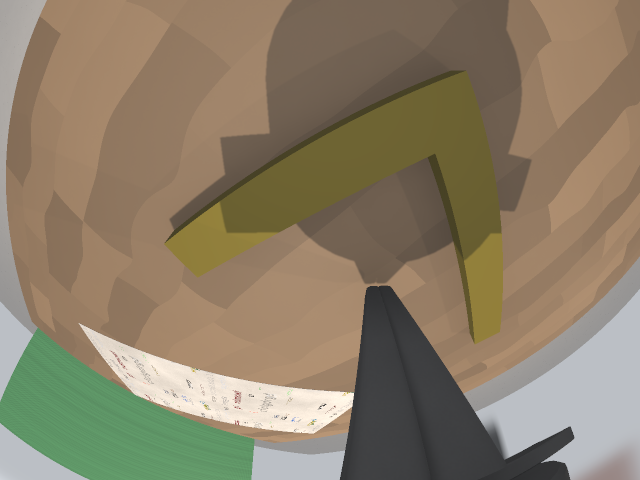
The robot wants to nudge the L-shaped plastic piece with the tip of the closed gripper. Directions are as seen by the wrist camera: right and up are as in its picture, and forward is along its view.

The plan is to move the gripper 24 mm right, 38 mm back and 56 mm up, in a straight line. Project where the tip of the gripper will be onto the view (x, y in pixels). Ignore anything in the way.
(462, 151)

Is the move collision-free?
No
